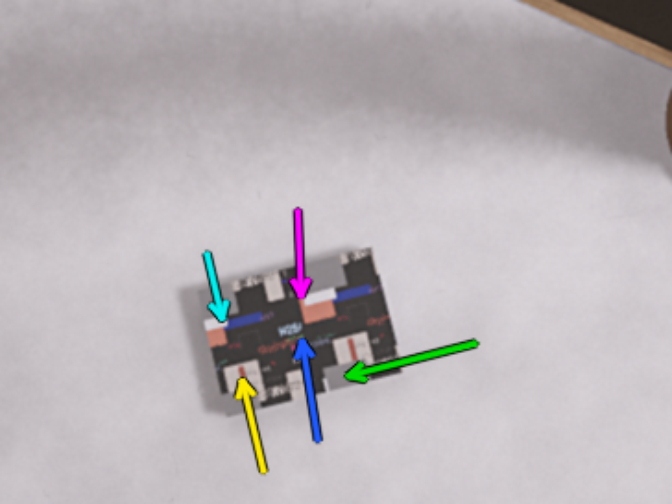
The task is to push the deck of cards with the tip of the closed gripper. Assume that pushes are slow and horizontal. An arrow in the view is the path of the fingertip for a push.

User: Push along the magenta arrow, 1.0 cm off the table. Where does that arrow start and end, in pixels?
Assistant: From [297, 210] to [301, 295]

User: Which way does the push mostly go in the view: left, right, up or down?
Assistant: down

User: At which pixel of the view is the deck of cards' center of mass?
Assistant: [301, 331]

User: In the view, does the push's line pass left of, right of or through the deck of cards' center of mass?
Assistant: Through it

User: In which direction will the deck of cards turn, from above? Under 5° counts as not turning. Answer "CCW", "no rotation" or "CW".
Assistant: no rotation
